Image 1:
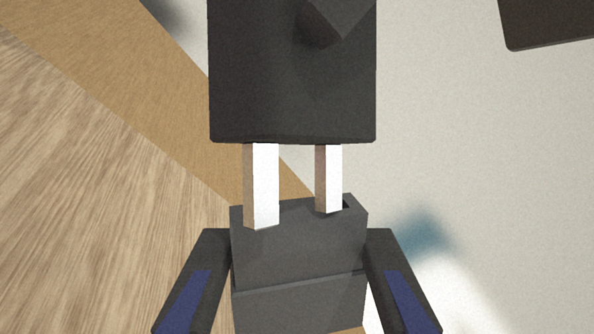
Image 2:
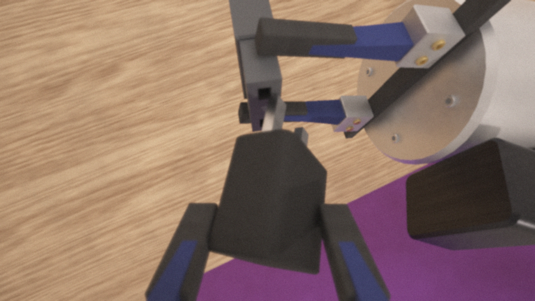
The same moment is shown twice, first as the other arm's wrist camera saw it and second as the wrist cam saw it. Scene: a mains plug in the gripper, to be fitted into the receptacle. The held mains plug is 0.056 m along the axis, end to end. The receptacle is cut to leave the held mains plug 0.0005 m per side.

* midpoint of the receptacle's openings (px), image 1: (297, 209)
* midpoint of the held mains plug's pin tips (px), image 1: (298, 218)
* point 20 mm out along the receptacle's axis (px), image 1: (297, 140)
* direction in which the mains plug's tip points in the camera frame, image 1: [0.01, 1.00, 0.05]
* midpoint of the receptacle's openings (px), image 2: (265, 109)
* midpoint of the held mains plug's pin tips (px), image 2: (290, 116)
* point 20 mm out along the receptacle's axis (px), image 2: (273, 155)
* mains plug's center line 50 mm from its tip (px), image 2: (270, 244)
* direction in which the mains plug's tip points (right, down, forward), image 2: [0.17, -0.88, 0.44]
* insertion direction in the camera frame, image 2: [-0.17, -0.91, 0.37]
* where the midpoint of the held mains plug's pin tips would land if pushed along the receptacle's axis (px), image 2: (289, 108)
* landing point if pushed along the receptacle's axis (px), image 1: (298, 231)
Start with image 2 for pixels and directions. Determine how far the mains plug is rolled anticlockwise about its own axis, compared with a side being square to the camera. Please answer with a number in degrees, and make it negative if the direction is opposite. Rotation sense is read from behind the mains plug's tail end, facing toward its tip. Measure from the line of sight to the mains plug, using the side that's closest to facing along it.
+31
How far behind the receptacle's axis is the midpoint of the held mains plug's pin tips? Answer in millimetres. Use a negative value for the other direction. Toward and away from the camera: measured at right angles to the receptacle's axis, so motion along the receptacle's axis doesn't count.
+3.4
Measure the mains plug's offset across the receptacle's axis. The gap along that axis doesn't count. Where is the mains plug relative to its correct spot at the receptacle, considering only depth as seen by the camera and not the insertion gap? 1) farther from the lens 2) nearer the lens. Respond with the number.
1
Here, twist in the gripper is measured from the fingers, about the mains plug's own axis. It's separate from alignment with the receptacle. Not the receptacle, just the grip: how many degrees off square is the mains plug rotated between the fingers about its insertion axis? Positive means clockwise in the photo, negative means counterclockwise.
-31°
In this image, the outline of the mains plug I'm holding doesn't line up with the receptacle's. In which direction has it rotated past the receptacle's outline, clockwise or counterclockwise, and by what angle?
Counterclockwise, 31°.
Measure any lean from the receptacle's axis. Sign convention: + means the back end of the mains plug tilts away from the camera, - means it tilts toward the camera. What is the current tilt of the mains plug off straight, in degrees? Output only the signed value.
-7
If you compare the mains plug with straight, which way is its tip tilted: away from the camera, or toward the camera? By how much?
Away from the camera, 7 degrees
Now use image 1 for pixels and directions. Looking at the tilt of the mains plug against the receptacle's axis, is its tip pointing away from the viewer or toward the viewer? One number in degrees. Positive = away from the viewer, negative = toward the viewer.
-20
